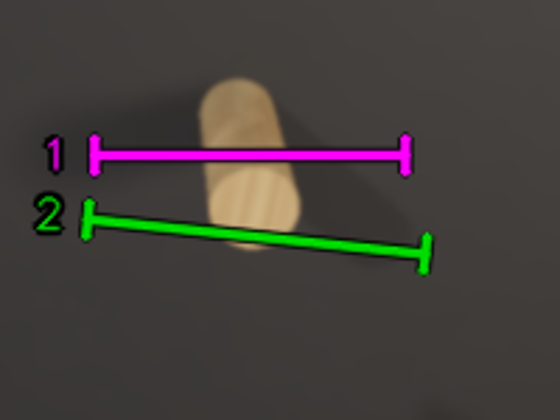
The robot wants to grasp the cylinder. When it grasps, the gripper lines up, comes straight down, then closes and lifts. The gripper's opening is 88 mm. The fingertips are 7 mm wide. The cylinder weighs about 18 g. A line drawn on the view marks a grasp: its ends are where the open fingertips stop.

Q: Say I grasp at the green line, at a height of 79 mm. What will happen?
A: The fingers miss it, and close on air.
